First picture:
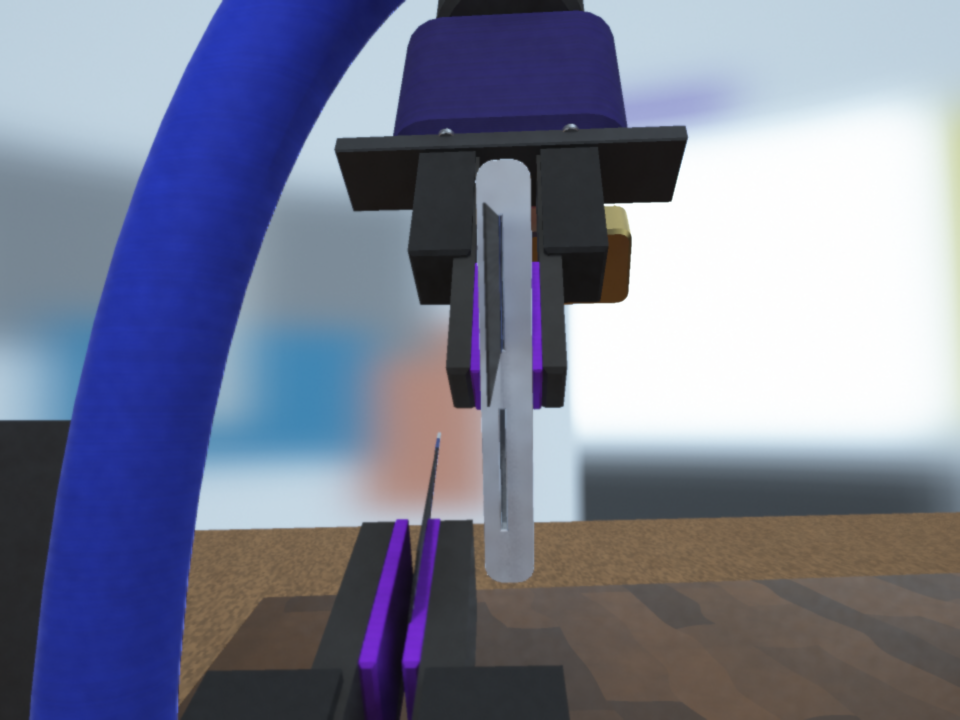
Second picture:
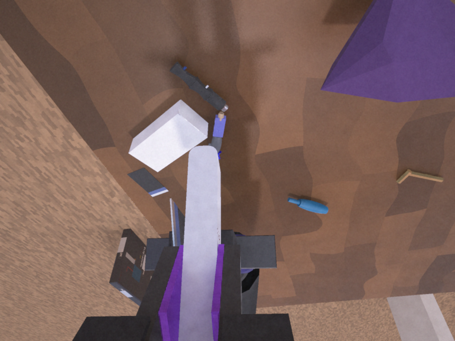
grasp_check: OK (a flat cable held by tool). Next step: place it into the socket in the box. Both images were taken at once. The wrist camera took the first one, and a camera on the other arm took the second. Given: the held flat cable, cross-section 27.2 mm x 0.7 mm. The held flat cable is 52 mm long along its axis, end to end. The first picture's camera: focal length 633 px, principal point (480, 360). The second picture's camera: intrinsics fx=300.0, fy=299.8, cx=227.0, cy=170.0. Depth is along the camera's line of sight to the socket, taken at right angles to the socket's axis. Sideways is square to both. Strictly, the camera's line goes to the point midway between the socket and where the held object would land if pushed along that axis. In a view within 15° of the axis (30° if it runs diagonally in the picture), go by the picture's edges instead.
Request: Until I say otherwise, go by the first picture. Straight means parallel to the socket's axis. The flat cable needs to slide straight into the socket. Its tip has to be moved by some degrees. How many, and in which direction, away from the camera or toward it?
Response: 2.0 degrees, toward the camera.
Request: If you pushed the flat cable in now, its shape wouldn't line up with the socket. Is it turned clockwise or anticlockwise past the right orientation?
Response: It's turned clockwise past it.
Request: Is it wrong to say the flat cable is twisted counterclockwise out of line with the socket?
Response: Yes
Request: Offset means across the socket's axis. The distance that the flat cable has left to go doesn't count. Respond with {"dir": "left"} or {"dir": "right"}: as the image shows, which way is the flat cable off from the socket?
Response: {"dir": "left"}
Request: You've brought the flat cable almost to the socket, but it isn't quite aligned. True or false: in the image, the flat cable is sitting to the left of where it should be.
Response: True
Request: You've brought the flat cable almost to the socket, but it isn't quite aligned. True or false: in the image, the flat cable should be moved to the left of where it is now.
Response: False
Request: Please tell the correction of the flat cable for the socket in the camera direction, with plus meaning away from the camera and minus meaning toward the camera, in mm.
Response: -5.4 mm
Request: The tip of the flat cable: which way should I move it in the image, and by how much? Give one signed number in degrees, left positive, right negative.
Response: -4.2°
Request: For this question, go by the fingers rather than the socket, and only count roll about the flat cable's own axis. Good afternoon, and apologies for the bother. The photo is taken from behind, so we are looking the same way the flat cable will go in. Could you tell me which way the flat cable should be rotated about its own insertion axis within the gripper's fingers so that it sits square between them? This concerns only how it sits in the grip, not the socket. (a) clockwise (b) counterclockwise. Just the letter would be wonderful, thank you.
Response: b
